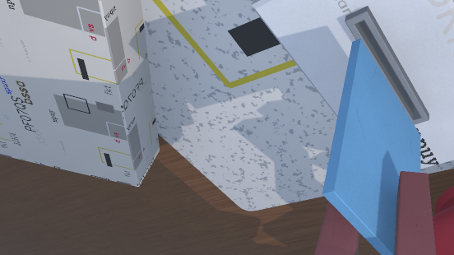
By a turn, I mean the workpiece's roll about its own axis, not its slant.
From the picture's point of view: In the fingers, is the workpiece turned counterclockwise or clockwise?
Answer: Counterclockwise

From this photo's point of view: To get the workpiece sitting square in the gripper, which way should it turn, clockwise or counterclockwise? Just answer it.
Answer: Clockwise

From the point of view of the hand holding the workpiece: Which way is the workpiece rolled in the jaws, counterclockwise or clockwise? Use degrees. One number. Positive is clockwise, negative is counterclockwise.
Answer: -30
